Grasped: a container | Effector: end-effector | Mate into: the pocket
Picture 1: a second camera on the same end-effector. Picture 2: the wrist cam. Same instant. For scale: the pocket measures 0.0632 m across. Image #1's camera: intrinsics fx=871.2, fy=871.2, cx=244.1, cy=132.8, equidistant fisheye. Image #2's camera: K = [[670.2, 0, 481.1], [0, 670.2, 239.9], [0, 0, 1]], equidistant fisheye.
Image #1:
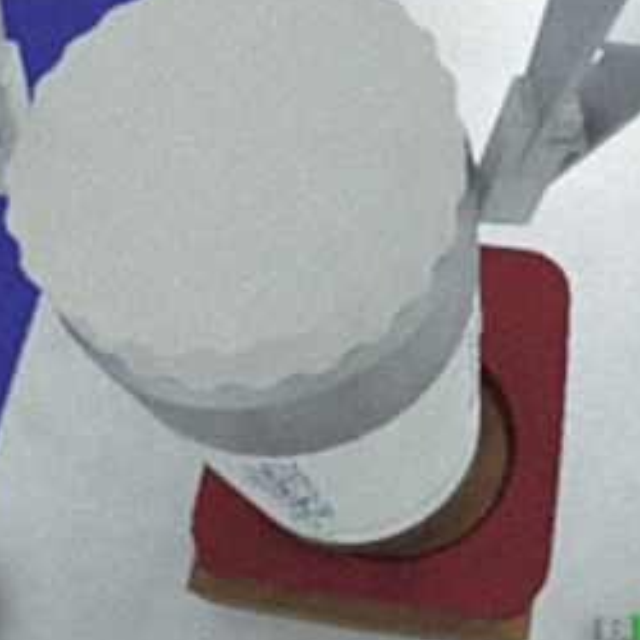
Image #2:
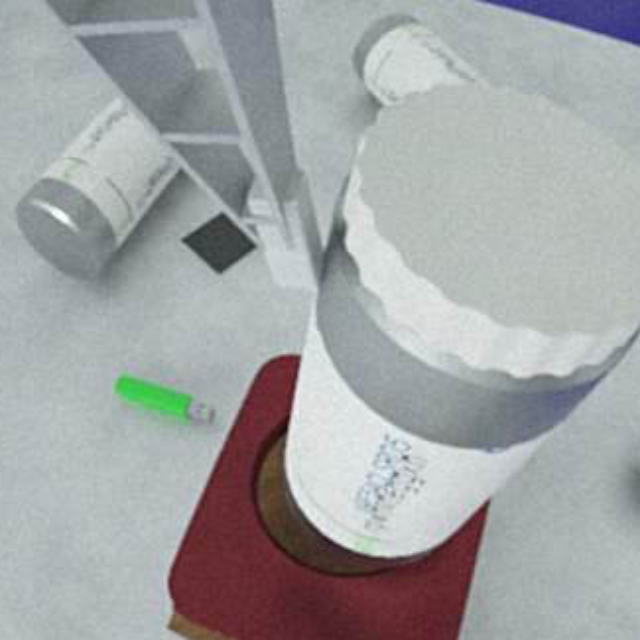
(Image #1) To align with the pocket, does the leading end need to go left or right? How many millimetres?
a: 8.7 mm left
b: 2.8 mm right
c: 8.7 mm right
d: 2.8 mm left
c
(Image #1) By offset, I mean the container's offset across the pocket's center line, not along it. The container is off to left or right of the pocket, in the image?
Left
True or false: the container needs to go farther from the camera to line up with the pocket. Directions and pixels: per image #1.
True
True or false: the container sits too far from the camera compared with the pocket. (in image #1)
False
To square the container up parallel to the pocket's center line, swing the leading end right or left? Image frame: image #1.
Left
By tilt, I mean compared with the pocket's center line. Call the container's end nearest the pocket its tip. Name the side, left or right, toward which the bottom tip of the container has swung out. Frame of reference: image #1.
right
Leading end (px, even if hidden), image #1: (361, 439)
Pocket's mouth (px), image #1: (394, 440)
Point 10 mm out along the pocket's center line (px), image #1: (395, 430)
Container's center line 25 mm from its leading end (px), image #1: (349, 412)
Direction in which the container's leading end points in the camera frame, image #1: [0.24, 0.57, 0.79]
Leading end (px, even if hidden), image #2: (373, 482)
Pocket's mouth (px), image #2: (347, 483)
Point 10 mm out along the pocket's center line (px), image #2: (347, 473)
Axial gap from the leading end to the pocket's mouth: 3.9 mm
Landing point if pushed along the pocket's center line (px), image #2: (373, 486)
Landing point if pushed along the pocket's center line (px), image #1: (361, 443)
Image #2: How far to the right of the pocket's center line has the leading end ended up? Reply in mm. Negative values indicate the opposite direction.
8.9
